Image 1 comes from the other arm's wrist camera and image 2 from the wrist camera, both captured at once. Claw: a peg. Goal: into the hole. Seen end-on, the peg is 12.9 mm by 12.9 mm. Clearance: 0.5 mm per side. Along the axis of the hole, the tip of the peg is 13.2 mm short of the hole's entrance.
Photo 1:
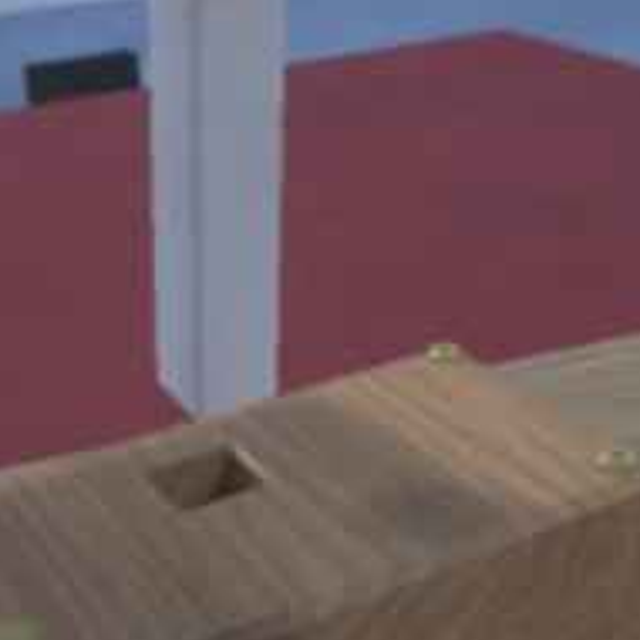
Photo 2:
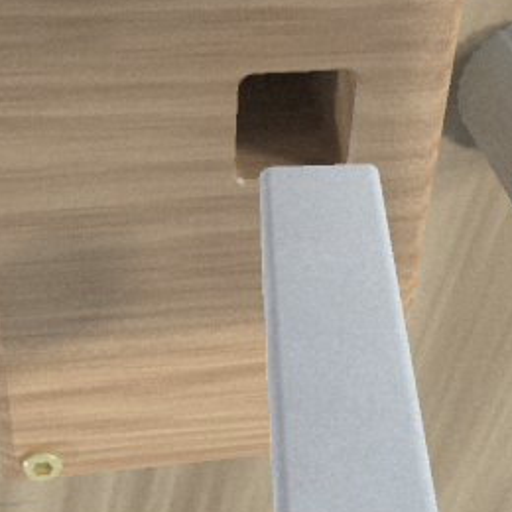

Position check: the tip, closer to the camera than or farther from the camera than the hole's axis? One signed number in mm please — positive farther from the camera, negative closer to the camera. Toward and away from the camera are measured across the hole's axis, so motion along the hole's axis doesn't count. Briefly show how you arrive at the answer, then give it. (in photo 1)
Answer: Photo 1: tip at [216, 390], hole at [205, 476]
Photo 2: tip at [318, 211], hole at [295, 128]
Let g be the gap along the axis, d the offset away from photo 1's camera, and s the offset to the right in photo 1
s ≈ 2.6 mm
In photo 1 it looks 12.0 mm out along the axis: 0.88 g + 0.48 d = 12.0
In photo 2 it looks -1.2 mm across the axis (right is positive): 0.69 d - 0.72 s = -1.2
Solving: g = 13.1 mm, d = 1.0 mm
Final answer: 1.0
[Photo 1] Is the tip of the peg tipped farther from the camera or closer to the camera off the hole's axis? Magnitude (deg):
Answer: 9° farther
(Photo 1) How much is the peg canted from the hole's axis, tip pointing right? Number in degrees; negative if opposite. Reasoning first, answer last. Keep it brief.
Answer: Tip at [216, 390]
50 mm back along its center line: [216, 66]
If it were straight, that would be at [189, 48]
The difference has a component of 24.8 px right
At about 7.85 px/mm, that's 24.8 / 7.85 = 3.2 mm
Its tail end leans asin(3.2 / 50) = 4° that way, so its tip points left
Final answer: -4
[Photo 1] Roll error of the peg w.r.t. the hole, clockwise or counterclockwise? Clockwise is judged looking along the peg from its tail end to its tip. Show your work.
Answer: Across its tip, its midline runs from [181, 402] to [251, 378]
Matched to the hole, that would run from [179, 400] to [253, 379]
So it's rolled about 4° counterclockwise
Final answer: counterclockwise
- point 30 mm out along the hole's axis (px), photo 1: [189, 286]
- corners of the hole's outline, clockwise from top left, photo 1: [141, 470], [229, 444], [271, 481], [180, 511]
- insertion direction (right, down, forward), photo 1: [0.00, 0.94, 0.34]
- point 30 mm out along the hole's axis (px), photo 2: [360, 283]
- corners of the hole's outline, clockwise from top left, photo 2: [239, 76], [359, 71], [347, 176], [234, 183]
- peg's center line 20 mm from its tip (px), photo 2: [330, 325]
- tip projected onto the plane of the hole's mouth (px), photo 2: [292, 148]
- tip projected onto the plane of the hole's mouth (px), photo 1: [223, 471]
